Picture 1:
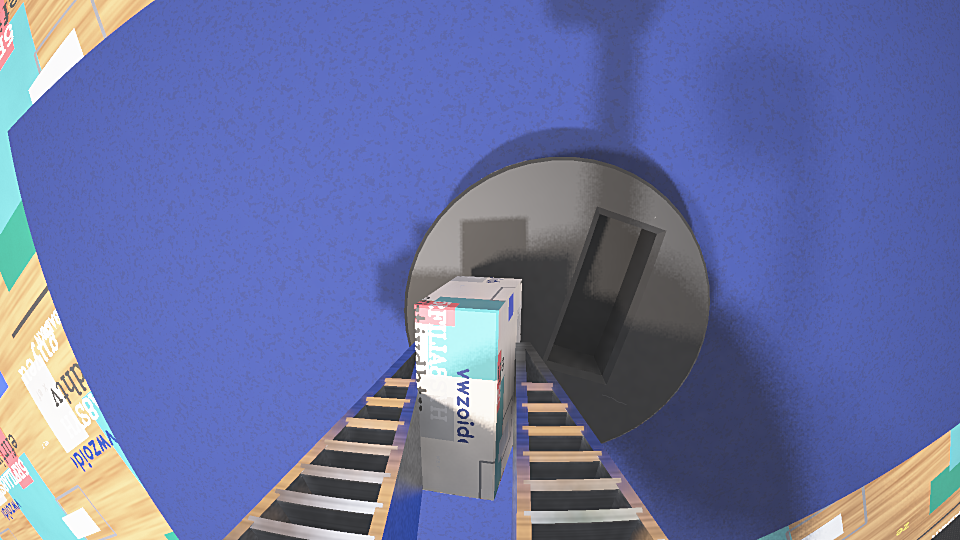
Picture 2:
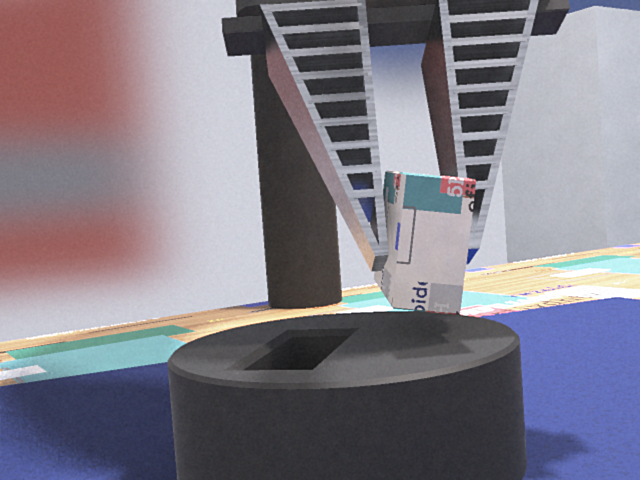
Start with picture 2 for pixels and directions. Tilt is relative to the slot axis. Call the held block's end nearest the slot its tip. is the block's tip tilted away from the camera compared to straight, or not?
yes

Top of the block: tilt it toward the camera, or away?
Away

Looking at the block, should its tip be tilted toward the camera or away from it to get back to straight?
toward

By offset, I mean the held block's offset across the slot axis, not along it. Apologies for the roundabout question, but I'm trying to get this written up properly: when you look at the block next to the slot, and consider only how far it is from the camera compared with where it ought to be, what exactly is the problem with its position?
It's too far from the camera

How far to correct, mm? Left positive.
34.5 mm

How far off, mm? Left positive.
-34.5 mm

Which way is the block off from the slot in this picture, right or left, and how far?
Right, 34.5 mm

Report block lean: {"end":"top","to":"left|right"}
{"end":"top","to":"right"}

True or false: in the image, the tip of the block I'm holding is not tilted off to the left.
False
